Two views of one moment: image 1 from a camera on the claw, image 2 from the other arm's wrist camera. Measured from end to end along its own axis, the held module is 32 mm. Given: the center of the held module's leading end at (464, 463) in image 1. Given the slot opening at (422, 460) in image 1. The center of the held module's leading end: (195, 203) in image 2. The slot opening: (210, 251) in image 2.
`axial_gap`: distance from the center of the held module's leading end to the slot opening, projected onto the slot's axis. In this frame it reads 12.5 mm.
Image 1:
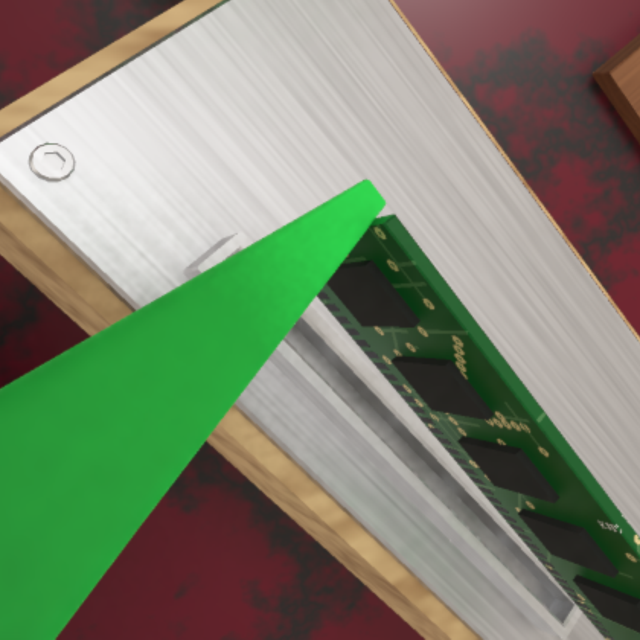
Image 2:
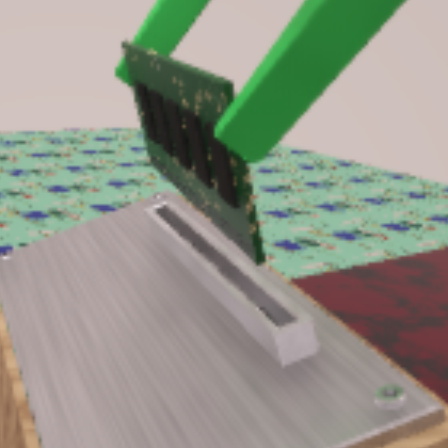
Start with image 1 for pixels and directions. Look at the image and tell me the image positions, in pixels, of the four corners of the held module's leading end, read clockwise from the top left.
(283, 257), (293, 249), (604, 623), (598, 632)

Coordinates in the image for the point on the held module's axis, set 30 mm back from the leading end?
(593, 498)

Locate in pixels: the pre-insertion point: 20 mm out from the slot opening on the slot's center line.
(494, 473)

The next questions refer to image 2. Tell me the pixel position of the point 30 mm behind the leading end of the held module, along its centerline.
(166, 67)

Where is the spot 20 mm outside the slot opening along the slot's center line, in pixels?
(187, 170)

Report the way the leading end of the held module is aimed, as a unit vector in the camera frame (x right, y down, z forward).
[0.28, 0.86, 0.43]

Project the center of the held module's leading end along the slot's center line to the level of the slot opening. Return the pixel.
(209, 253)

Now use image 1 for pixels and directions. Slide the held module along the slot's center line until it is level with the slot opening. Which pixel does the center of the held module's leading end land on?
(421, 456)

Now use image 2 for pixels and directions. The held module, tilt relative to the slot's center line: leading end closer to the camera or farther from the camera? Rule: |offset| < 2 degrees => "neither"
neither

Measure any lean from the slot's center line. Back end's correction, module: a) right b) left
b

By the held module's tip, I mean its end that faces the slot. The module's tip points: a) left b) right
a

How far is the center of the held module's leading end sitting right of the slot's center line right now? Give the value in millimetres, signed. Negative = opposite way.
0

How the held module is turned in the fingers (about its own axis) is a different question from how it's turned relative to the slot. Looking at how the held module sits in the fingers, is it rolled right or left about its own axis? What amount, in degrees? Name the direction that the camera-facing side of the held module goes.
0 degrees

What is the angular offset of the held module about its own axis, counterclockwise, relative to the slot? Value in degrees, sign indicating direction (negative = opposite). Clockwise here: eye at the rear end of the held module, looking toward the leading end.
-3

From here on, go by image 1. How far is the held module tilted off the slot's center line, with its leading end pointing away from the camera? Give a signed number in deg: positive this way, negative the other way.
2
